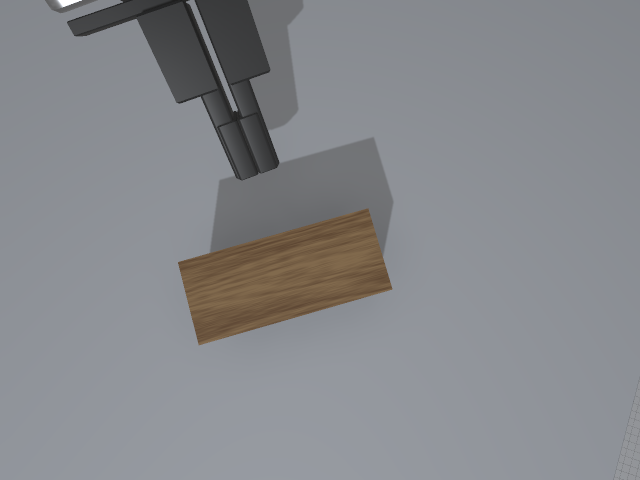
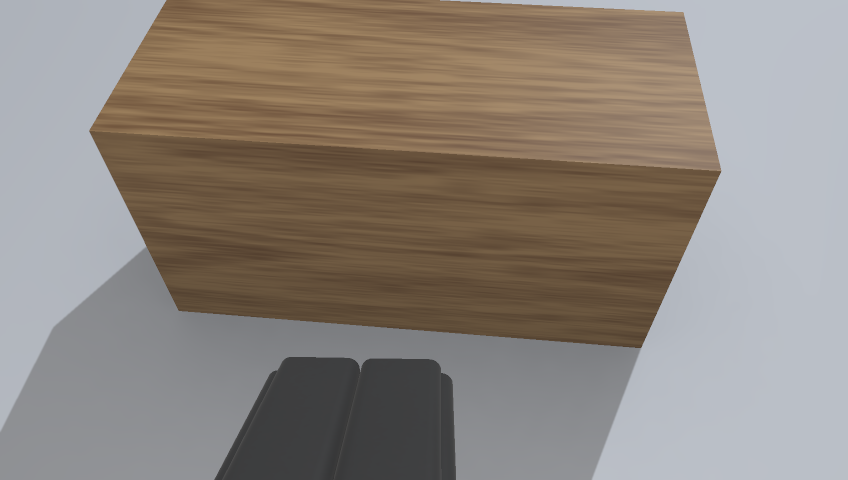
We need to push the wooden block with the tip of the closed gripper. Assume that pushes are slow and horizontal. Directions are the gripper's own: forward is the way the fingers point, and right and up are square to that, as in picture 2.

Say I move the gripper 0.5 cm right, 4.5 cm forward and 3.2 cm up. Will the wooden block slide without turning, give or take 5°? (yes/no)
yes

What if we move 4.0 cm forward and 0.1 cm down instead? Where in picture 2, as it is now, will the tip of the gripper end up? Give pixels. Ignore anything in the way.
(384, 335)
